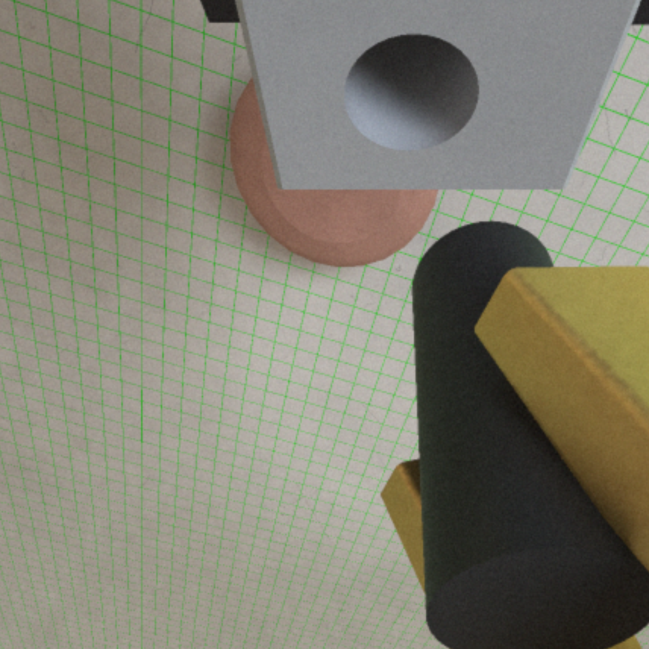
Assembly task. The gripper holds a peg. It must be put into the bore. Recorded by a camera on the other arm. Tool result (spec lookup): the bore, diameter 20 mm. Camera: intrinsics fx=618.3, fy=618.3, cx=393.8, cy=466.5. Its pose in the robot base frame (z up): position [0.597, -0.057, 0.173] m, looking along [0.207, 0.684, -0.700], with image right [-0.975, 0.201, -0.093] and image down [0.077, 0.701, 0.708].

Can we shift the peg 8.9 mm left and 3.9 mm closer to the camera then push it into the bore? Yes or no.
No. Tilt the peg's rear end 2.3 degrees left and 25.3 degrees farther from the camera, pivoting on its tip. Then make that move, and guide it straight in.

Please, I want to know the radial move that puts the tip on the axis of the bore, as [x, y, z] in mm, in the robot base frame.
[8.4, -4.3, 2.3]

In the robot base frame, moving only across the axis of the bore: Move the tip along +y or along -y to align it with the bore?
-y

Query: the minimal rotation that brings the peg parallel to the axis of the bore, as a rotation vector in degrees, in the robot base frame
[-25, 4, -2]

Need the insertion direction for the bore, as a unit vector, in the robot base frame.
[0.00, -0.48, -0.88]
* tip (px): (482, 289)
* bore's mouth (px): (411, 98)
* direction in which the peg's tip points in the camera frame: [0.00, -0.74, 0.67]

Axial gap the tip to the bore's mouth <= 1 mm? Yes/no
no
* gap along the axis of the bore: 30.7 mm
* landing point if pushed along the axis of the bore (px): (471, 113)
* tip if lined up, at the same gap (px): (416, 278)
